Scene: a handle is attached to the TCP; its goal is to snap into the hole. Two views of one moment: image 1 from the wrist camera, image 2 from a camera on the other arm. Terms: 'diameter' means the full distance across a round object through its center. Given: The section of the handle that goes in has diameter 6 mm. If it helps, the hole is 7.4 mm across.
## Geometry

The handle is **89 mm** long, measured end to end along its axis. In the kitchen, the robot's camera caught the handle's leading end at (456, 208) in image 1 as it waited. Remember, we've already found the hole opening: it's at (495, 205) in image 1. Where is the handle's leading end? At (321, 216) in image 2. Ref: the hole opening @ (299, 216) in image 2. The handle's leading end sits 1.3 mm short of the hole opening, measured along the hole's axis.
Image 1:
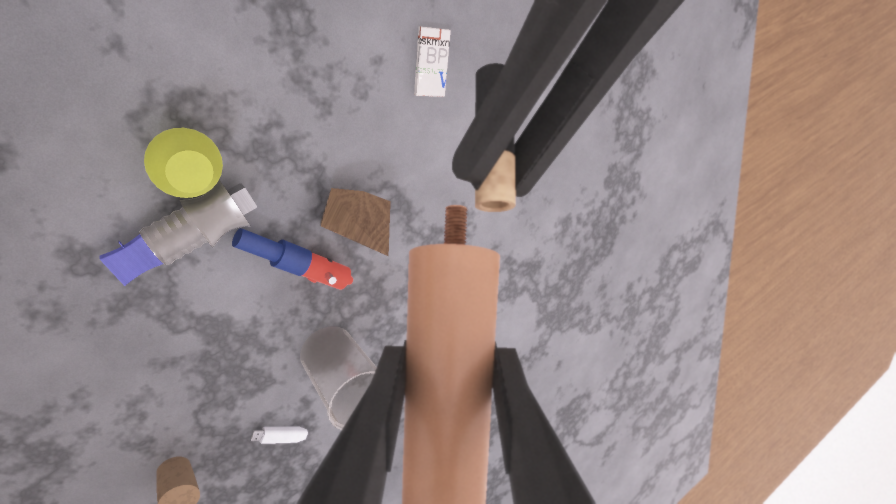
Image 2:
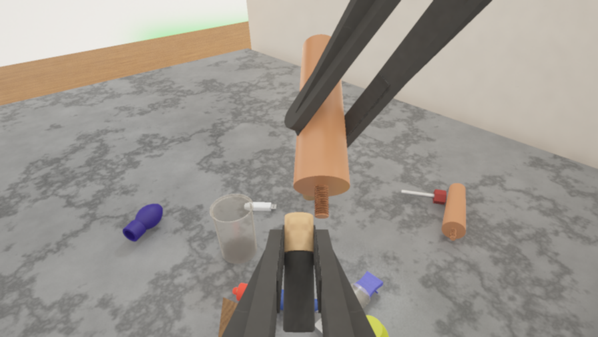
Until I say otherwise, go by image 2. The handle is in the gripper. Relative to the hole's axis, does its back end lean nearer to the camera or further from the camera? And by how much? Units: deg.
further, 1°
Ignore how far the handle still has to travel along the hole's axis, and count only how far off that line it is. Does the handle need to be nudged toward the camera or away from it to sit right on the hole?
Toward it
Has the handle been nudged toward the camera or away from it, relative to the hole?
Away from it
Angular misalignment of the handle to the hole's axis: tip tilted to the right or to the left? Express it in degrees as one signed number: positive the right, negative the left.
-1
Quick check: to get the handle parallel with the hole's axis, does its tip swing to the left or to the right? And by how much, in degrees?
right, 1°
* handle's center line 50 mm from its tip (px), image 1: (447, 403)
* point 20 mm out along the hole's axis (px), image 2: (299, 168)
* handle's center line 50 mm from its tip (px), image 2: (320, 112)
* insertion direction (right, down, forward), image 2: [0.00, 0.91, -0.40]
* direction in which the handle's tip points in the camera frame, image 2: [-0.02, 0.91, -0.42]
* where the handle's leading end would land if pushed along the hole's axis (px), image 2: (321, 219)
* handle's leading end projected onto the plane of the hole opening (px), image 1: (456, 203)
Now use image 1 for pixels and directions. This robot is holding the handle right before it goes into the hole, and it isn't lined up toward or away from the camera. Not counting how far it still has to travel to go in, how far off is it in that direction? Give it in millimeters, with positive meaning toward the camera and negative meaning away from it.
+2 mm
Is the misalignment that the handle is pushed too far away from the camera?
No
